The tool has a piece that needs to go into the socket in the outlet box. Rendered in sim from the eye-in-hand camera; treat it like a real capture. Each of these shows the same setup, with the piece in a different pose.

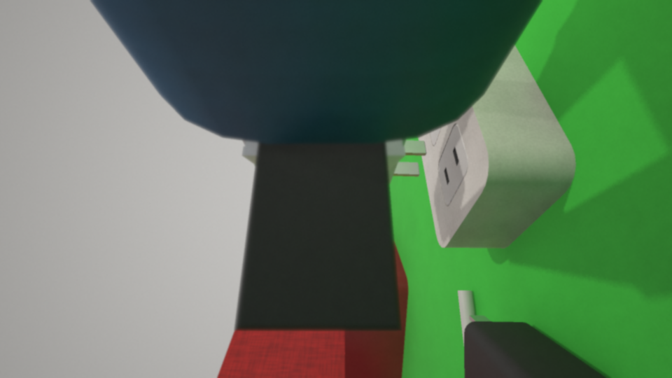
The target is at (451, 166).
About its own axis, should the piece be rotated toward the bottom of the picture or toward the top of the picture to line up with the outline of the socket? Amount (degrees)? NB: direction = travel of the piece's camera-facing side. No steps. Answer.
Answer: down, 1 deg

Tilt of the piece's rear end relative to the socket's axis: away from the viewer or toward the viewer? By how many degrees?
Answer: away, 1 deg

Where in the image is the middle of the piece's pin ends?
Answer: (422, 159)

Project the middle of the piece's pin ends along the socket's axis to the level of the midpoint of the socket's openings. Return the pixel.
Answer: (454, 159)

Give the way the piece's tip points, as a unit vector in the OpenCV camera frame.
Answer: [1.00, 0.03, -0.05]

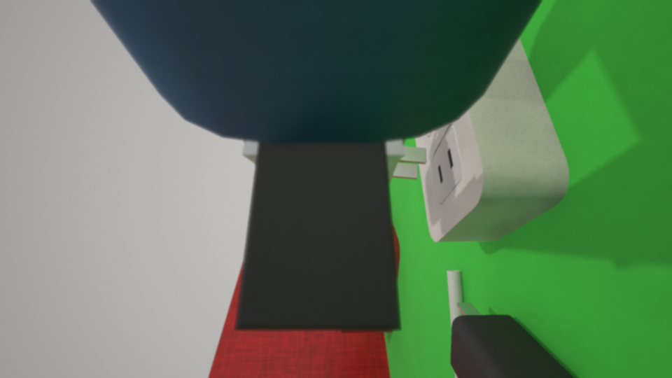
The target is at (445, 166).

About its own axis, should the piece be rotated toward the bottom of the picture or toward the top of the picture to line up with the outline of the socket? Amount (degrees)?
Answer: 0 deg

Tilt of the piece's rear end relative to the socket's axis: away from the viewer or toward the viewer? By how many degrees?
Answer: away, 3 deg

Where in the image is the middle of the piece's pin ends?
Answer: (421, 164)

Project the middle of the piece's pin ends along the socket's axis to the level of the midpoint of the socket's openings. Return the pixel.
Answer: (446, 164)

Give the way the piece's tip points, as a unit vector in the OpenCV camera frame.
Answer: [0.99, 0.09, -0.05]

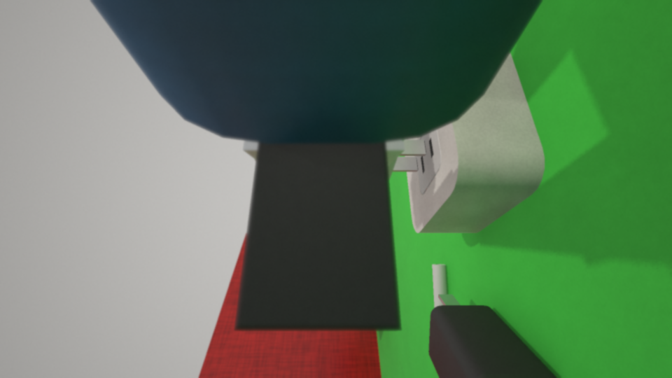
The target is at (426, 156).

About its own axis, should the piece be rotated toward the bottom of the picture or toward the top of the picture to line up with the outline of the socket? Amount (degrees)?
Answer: 0 deg

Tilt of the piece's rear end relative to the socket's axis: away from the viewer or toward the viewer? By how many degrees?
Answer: 0 deg

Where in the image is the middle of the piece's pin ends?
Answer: (421, 156)

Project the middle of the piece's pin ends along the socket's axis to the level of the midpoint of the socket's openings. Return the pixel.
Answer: (426, 156)

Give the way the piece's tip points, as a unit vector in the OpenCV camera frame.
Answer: [1.00, 0.00, 0.00]

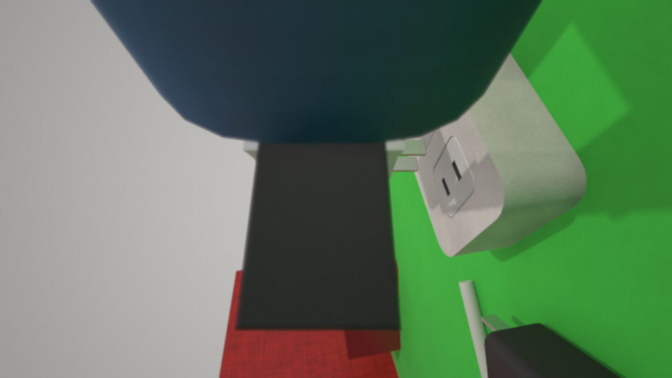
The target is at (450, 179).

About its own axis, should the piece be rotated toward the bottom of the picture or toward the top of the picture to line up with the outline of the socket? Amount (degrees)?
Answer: up, 3 deg

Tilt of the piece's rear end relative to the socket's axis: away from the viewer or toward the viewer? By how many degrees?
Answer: away, 5 deg

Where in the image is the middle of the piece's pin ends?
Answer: (421, 156)

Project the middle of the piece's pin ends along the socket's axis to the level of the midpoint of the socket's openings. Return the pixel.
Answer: (442, 153)

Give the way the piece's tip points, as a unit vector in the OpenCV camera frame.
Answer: [1.00, 0.00, 0.00]

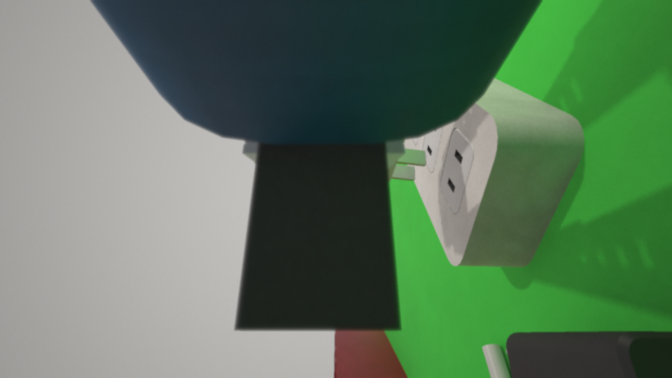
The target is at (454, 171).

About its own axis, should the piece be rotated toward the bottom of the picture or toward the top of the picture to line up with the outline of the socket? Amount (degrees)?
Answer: up, 34 deg

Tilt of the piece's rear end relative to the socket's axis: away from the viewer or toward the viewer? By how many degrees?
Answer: toward, 2 deg

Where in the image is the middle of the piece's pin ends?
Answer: (419, 166)

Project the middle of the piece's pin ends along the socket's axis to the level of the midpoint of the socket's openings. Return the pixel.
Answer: (450, 167)

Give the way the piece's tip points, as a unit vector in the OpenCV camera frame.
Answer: [0.99, 0.11, 0.06]

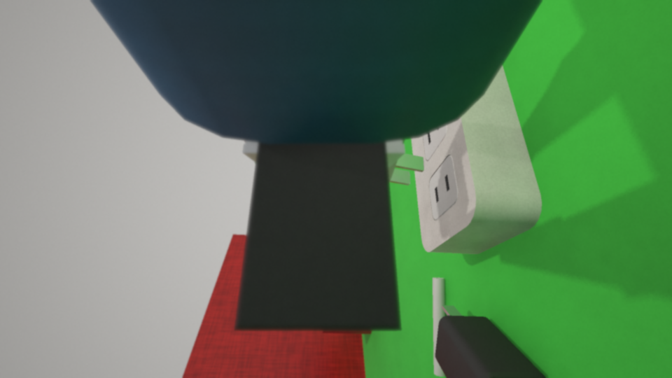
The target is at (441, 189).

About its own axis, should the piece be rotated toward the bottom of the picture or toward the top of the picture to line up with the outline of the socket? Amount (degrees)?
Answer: up, 1 deg

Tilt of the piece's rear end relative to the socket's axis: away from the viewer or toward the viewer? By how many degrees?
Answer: toward, 7 deg

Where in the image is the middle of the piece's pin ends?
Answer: (416, 171)

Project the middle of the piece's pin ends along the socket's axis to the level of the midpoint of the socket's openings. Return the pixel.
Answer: (456, 174)

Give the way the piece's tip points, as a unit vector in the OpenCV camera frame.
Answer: [0.97, 0.16, 0.18]

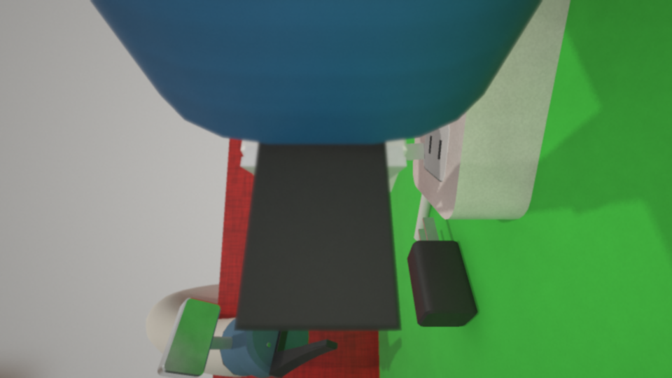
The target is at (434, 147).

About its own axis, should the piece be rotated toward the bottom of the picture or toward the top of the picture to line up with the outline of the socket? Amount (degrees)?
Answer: down, 13 deg

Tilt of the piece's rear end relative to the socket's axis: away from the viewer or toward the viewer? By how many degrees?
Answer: toward, 8 deg

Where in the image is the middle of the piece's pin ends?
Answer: (417, 152)

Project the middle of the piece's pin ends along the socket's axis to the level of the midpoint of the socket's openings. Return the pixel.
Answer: (434, 152)

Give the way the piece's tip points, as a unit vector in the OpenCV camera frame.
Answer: [0.99, -0.06, 0.13]

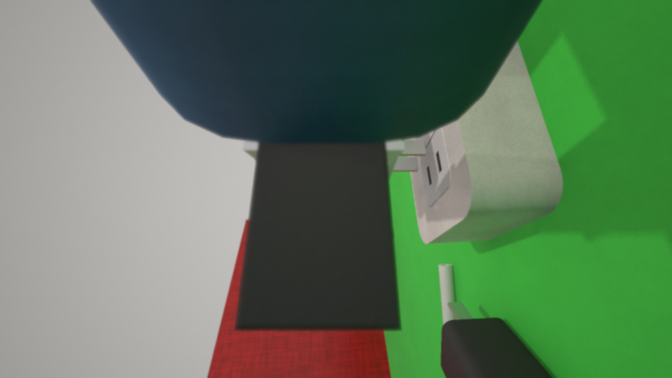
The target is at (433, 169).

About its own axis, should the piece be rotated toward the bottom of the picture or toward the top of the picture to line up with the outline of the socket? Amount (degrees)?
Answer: down, 5 deg

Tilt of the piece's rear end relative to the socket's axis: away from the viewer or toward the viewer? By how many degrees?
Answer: away, 1 deg

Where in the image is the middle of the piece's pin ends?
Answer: (421, 156)

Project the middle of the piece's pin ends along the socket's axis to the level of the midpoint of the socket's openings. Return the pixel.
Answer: (428, 156)

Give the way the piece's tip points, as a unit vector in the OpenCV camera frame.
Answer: [1.00, 0.00, 0.00]
